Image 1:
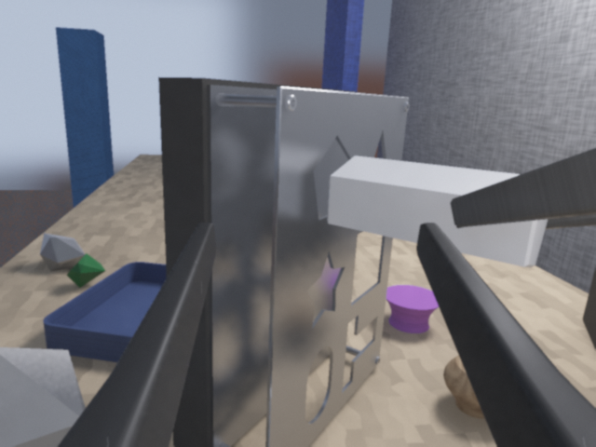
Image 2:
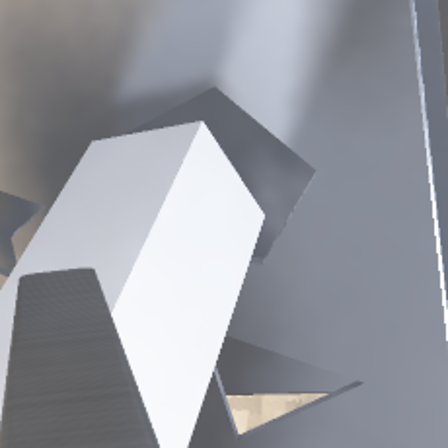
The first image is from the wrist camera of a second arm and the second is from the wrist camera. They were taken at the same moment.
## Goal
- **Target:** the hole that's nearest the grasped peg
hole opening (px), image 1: [334, 180]
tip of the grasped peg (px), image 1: [344, 194]
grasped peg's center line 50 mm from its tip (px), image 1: [455, 213]
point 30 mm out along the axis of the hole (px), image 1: [395, 189]
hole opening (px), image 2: [207, 185]
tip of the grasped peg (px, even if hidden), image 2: [169, 198]
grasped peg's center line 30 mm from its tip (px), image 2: [124, 295]
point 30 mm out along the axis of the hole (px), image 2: [169, 287]
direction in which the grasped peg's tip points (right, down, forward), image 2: [0.33, -0.68, 0.66]
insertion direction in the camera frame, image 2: [0.31, -0.72, 0.61]
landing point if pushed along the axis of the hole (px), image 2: [178, 177]
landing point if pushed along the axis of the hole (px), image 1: [330, 191]
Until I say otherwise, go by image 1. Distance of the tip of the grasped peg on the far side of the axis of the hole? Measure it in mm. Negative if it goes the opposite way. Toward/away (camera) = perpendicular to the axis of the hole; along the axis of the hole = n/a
-1.6
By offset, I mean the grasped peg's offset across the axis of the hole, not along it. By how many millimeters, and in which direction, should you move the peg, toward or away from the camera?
1.6 mm away from the camera
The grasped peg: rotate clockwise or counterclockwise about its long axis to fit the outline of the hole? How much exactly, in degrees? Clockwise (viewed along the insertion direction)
counterclockwise, 17 degrees
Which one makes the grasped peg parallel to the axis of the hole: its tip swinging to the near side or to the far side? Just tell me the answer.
near side
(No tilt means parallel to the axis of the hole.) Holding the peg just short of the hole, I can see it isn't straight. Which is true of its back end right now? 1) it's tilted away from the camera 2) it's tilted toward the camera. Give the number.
2
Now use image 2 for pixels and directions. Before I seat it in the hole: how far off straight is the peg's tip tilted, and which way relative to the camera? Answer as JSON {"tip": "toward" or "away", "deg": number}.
{"tip": "away", "deg": 3}
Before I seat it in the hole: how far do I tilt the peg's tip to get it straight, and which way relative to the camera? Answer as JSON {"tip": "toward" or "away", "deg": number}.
{"tip": "toward", "deg": 3}
